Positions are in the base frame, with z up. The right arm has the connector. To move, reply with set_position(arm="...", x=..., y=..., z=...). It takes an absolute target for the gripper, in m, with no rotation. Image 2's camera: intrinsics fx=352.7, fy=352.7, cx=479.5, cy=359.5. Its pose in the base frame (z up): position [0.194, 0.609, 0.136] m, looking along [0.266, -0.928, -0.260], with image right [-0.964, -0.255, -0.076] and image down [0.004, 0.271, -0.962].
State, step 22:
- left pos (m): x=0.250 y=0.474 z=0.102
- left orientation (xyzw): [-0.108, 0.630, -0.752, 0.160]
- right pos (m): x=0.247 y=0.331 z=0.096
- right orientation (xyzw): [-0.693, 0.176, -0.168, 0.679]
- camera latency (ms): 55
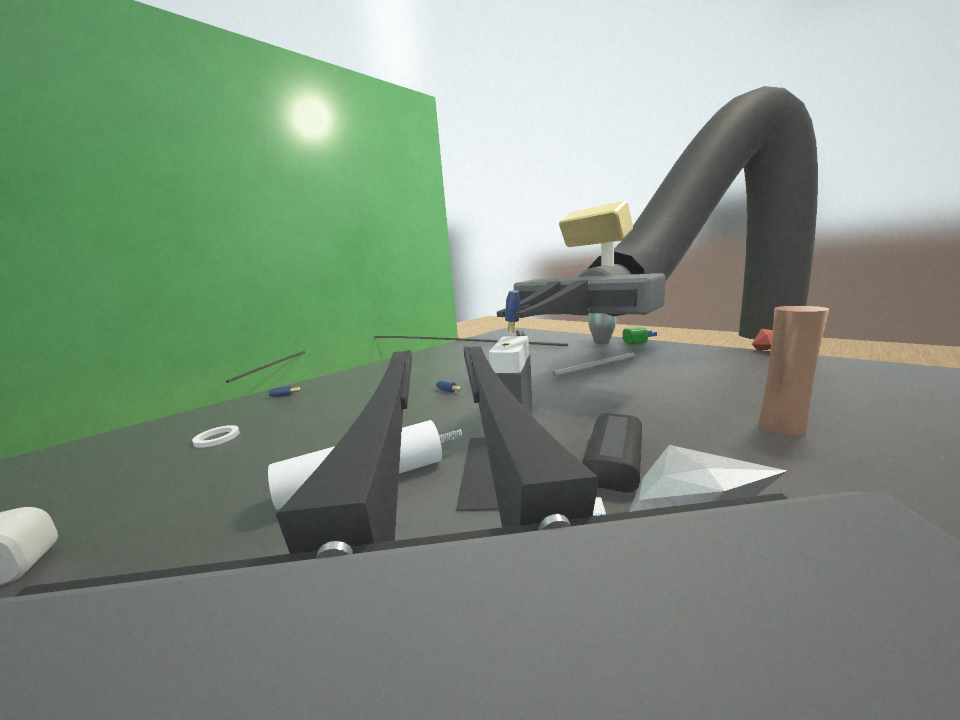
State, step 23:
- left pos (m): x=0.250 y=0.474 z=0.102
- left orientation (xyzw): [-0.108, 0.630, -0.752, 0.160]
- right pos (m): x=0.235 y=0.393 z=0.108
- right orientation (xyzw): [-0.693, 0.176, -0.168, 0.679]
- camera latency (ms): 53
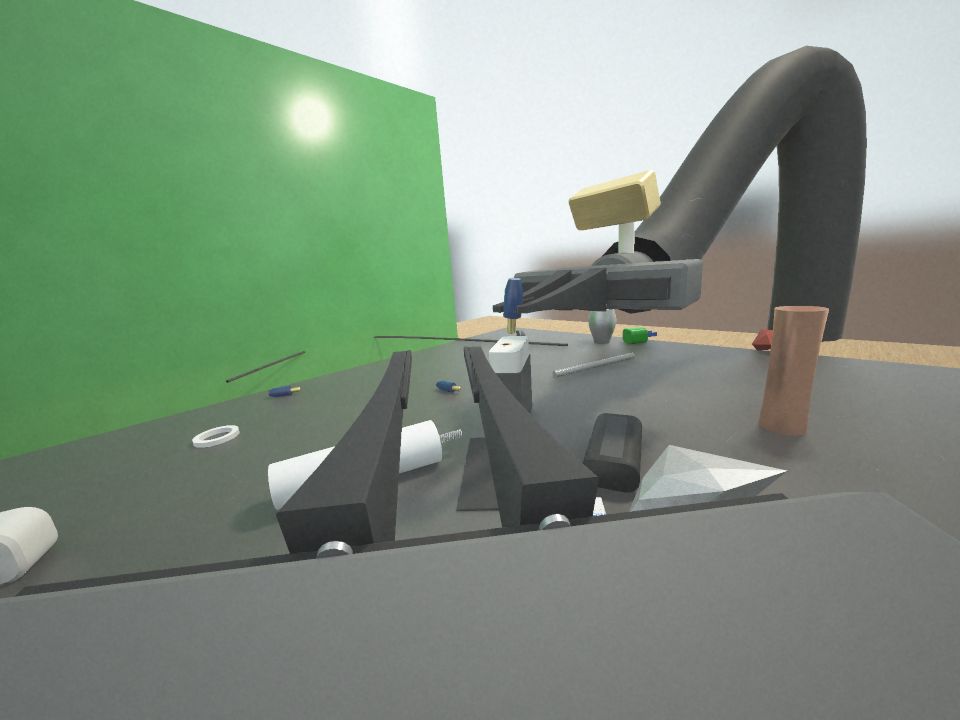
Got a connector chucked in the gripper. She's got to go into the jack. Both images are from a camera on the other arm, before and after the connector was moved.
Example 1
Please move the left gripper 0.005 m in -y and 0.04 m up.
set_position(arm="left", x=0.250, y=0.469, z=0.142)
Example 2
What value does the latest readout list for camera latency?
53 ms
